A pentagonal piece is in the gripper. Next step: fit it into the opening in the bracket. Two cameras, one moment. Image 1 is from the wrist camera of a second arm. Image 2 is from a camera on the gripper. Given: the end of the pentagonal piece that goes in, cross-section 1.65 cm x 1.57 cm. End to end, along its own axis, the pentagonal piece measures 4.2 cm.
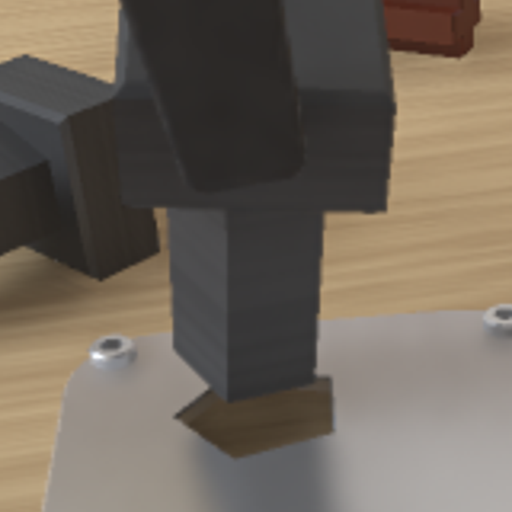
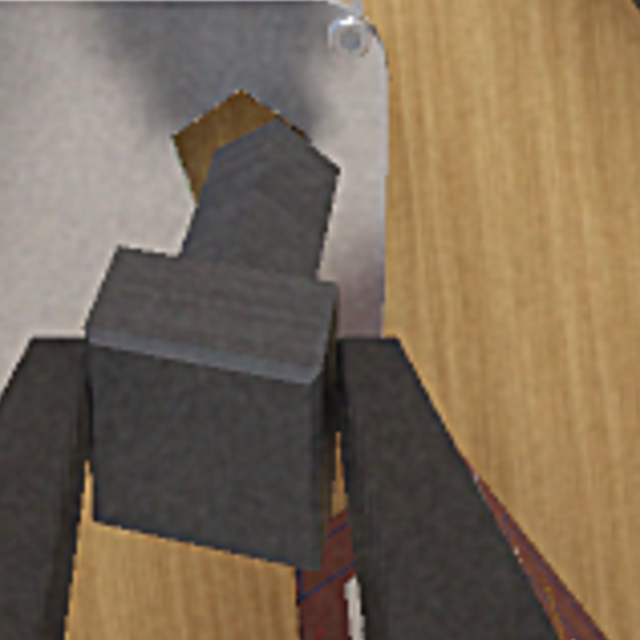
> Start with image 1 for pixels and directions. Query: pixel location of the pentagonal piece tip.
(251, 351)
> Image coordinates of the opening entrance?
(262, 409)
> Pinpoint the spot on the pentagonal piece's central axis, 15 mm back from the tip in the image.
(252, 247)
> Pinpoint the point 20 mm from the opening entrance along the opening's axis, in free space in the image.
(241, 247)
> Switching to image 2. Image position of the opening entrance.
(240, 160)
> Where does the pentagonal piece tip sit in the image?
(277, 176)
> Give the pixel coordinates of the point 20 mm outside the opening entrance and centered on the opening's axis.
(244, 257)
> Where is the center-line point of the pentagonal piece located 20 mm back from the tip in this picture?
(245, 293)
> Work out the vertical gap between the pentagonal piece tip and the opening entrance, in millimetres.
4.8
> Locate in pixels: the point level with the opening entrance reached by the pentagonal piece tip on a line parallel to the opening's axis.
(275, 155)
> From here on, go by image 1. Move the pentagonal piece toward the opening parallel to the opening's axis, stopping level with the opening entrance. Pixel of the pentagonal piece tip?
(255, 388)
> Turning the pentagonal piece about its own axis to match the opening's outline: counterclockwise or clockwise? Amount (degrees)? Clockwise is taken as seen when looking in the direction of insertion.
0°
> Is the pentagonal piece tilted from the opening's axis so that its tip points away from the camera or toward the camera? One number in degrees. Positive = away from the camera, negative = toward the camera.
14
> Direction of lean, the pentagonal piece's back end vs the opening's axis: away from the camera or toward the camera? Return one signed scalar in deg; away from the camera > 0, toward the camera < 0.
-14
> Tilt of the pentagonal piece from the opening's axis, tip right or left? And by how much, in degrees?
6° left
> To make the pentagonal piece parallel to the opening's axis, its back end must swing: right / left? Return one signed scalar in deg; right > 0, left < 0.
-6
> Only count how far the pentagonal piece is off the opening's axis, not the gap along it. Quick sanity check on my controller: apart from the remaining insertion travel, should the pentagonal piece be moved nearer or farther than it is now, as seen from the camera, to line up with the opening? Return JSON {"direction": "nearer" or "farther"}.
{"direction": "nearer"}
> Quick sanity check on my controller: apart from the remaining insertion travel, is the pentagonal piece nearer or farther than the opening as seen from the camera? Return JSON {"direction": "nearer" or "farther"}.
{"direction": "farther"}
